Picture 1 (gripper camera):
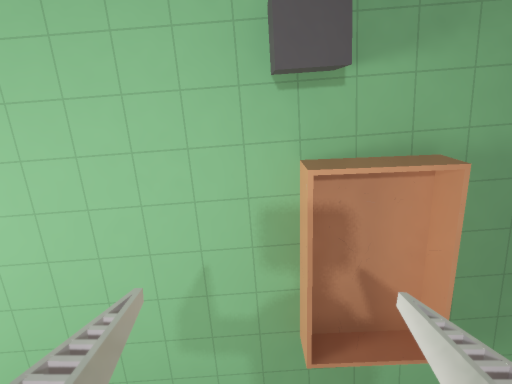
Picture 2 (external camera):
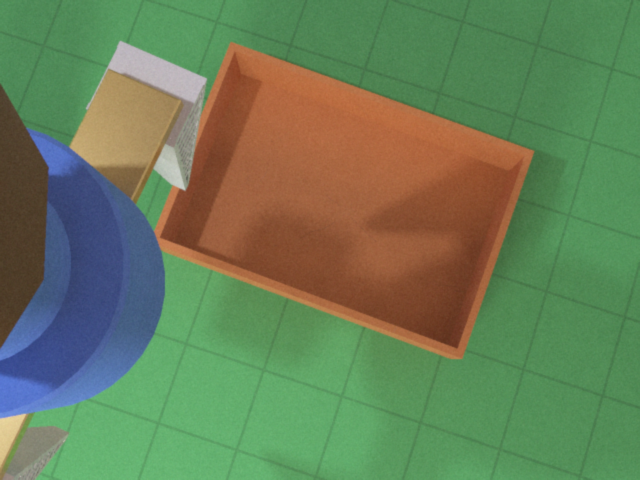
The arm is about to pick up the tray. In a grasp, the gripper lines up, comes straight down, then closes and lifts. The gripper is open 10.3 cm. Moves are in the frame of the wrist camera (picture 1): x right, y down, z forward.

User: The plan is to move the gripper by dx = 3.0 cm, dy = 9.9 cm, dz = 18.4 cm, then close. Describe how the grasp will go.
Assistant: A finger hits the tray on the way in.

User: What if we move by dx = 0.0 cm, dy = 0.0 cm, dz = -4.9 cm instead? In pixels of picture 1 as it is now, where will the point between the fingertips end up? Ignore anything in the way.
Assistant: [280, 357]

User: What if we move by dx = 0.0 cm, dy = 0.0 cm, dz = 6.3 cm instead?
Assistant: [266, 263]
